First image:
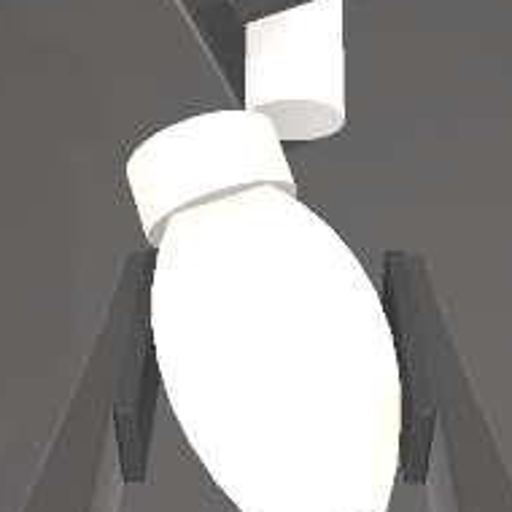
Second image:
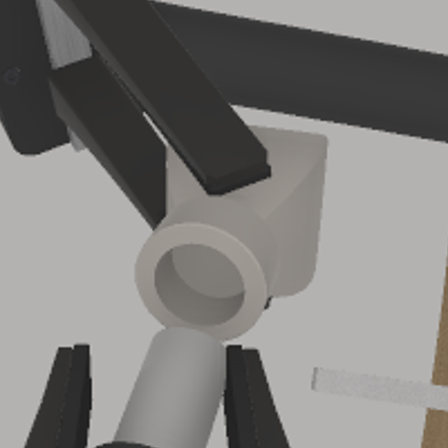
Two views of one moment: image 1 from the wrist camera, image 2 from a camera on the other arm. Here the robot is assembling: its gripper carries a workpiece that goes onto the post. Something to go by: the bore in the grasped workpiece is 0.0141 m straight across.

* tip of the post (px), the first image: [294, 120]
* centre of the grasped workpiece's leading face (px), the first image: [199, 148]
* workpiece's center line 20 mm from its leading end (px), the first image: [246, 285]
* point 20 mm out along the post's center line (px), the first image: [294, 264]
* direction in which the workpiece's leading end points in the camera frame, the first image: [-0.33, -0.91, 0.25]
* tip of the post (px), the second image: [191, 353]
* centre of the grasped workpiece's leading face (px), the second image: [198, 286]
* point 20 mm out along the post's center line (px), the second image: [223, 263]
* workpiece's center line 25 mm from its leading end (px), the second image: [238, 216]
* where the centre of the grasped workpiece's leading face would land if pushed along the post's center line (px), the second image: [192, 304]
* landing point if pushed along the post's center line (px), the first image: [200, 123]

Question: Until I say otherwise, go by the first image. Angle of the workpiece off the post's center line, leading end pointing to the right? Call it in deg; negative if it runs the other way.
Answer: -19

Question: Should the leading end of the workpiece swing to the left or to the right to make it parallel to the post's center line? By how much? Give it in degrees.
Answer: 19° right

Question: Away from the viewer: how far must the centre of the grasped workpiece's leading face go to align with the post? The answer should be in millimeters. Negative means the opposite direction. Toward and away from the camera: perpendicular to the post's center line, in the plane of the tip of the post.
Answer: -2

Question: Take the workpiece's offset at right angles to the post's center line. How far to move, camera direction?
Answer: 2 mm toward the camera.

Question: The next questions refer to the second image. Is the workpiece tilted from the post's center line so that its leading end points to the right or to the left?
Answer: left
